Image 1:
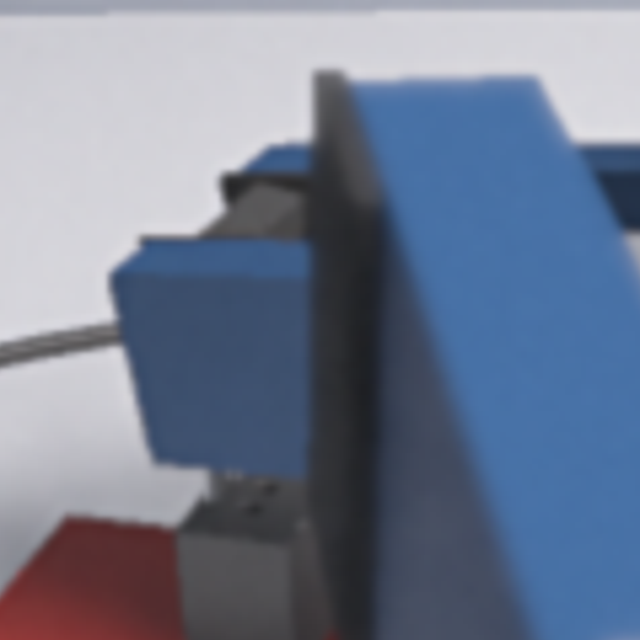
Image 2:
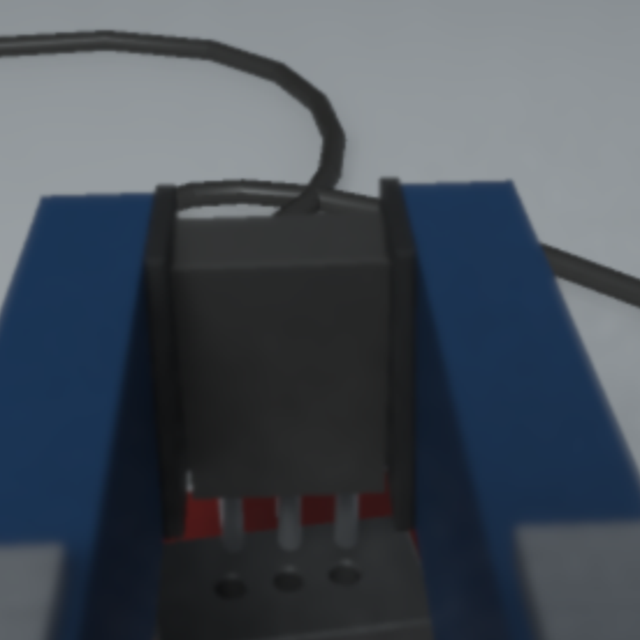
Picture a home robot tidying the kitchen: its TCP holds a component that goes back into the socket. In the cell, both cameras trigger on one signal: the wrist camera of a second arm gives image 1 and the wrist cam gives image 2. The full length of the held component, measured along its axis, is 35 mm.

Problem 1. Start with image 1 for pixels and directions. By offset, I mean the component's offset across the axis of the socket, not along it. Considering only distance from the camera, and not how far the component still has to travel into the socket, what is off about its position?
It is too far from the camera
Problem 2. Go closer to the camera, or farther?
Closer.
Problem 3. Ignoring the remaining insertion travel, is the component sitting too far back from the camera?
Yes.
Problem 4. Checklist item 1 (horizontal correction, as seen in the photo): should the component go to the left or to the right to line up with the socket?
Right
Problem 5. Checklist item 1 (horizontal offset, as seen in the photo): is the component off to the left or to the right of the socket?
Left
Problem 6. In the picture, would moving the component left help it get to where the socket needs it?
No
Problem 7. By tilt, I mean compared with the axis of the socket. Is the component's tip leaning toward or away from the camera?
It's leaning away from the camera.
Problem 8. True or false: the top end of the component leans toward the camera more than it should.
True
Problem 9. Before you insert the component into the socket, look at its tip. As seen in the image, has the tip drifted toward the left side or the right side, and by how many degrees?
The left side, 6 degrees
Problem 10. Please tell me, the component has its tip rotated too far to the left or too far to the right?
Too far to the left.
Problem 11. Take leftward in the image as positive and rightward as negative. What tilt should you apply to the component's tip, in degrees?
-6°
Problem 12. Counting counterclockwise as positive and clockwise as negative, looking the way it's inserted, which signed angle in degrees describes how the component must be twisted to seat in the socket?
9°
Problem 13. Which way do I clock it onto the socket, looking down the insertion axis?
Counterclockwise
